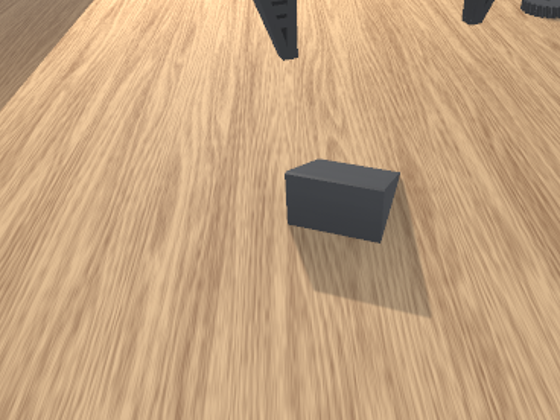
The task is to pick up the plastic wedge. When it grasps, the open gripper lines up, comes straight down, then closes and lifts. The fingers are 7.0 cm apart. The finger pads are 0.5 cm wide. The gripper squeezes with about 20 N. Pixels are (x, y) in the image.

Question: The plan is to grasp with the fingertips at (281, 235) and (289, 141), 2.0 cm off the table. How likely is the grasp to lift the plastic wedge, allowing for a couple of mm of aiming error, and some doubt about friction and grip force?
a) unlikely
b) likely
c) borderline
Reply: a
